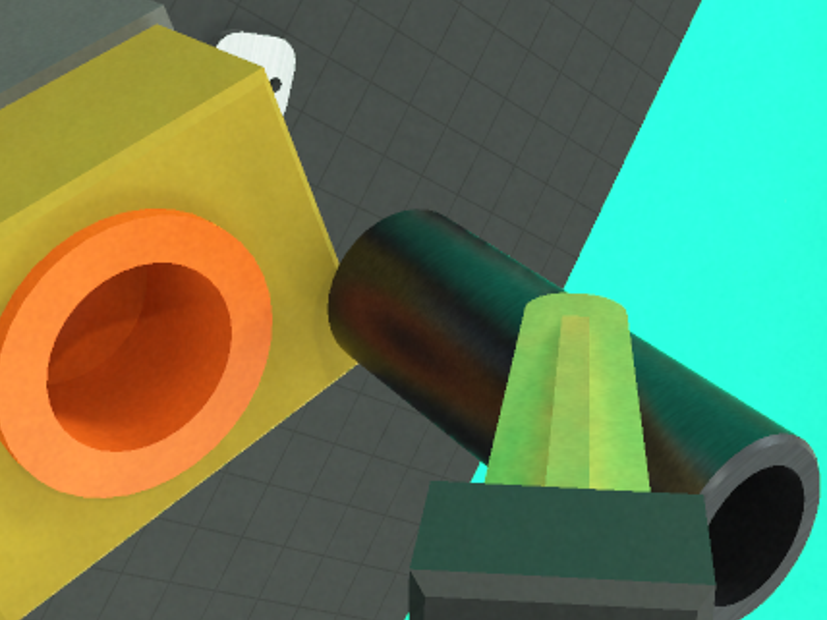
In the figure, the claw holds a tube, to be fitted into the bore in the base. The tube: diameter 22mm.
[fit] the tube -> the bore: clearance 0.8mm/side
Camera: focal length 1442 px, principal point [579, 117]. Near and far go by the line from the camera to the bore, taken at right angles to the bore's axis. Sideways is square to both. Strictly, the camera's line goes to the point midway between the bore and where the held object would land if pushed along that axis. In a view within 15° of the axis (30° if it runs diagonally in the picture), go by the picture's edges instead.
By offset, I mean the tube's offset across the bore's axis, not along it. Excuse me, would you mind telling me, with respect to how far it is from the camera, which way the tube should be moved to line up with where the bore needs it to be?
Nearer the camera

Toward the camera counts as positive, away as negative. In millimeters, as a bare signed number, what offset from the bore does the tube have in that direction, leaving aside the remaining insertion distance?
-24.6

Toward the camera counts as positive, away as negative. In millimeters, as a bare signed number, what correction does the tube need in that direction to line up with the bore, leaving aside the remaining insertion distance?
24.6

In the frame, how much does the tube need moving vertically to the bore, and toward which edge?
23.8 mm, toward the bottom edge

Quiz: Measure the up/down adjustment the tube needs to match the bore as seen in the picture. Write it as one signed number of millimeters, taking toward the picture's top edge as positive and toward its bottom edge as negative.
-23.8 mm

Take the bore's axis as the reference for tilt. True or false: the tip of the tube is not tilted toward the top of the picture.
False

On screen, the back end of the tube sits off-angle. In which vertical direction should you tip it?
Up
